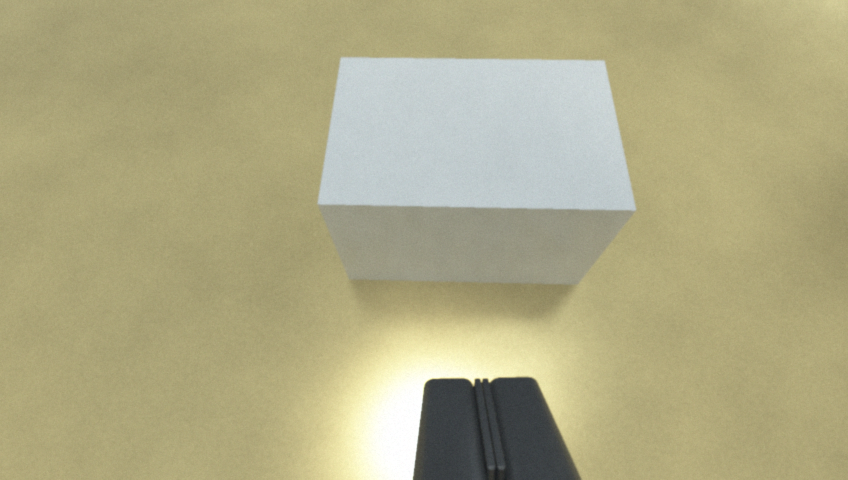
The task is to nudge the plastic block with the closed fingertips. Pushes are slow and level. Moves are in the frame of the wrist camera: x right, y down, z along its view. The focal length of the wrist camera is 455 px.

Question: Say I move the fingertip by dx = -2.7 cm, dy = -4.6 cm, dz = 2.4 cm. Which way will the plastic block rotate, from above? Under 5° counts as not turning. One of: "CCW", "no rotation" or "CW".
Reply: CW

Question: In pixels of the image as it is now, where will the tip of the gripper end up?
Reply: (360, 198)

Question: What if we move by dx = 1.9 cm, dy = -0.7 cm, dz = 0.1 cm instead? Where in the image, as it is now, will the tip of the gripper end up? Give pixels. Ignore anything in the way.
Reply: (574, 385)

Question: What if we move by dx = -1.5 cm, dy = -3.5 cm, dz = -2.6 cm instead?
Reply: (398, 248)

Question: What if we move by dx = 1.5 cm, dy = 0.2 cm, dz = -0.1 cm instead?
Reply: (555, 431)
